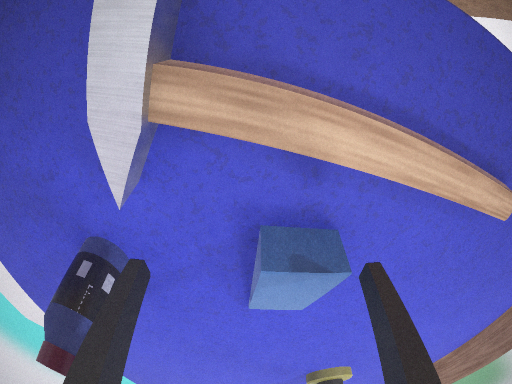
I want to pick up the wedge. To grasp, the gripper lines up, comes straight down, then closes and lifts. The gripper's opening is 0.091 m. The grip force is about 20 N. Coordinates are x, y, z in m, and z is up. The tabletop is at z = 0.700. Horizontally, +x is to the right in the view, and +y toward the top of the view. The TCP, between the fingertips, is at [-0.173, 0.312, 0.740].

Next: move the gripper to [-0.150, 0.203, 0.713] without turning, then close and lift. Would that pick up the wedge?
No.

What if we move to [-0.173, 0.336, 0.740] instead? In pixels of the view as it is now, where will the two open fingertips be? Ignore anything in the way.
[128, 224] and [381, 228]

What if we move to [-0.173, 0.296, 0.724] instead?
[166, 261] and [343, 263]

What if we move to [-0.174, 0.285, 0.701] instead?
[178, 243] and [328, 245]

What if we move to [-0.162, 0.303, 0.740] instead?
[176, 281] and [377, 279]

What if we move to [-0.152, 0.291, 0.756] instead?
[196, 326] and [393, 317]

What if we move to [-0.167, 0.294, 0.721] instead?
[179, 259] and [352, 260]

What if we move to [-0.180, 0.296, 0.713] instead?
[160, 244] and [327, 247]
